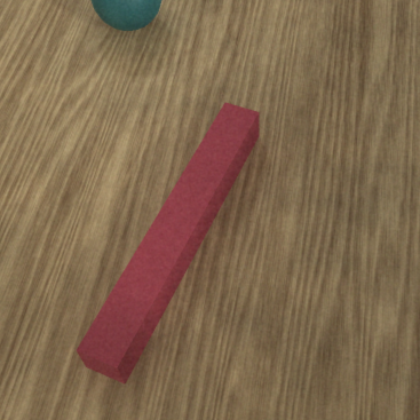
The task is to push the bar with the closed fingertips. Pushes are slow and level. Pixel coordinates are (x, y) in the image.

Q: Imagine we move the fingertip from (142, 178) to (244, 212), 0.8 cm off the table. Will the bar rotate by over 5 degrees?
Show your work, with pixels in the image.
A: In the image, it goes mostly right.
The center of mass is at (180, 228). Projected to the push's height, it's at (181, 233).
The push's line passes above the center of mass.
Pushing right, above the center of mass, turns it clockwise.
Answer: Yes.
